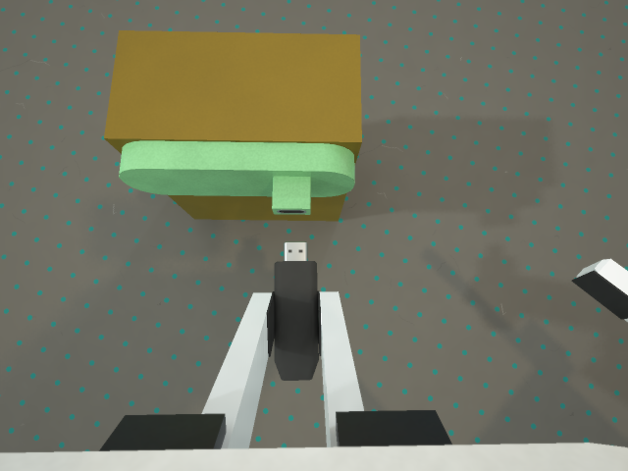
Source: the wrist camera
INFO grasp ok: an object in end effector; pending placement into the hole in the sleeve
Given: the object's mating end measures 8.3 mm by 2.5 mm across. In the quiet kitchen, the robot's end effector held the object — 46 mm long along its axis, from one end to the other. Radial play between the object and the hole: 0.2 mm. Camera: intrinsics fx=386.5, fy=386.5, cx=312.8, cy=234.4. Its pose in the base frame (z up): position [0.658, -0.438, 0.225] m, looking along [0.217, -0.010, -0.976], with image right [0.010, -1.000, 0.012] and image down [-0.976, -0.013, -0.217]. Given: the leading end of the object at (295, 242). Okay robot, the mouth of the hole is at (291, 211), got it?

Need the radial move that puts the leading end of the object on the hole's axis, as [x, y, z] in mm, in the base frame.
[0.0, 1.4, 3.7]

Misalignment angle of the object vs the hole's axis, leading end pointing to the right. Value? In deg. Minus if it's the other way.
-2

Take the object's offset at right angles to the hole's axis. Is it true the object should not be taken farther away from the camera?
Yes

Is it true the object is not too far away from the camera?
No

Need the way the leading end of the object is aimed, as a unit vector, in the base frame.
[1.00, 0.03, 0.04]

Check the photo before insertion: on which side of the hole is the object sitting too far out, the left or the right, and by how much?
The right, 2 mm

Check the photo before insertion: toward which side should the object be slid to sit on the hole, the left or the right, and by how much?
The left, 2 mm

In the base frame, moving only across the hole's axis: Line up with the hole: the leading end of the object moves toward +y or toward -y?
+y
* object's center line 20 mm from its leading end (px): (296, 299)
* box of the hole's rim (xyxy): [279, 210, 304, 212]
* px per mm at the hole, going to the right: 2.9
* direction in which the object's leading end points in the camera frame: [-0.02, -0.98, 0.17]
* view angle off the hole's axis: 74°

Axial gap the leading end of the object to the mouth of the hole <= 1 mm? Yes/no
no
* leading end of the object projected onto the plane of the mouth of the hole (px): (296, 214)
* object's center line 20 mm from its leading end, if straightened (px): (294, 299)
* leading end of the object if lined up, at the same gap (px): (291, 240)
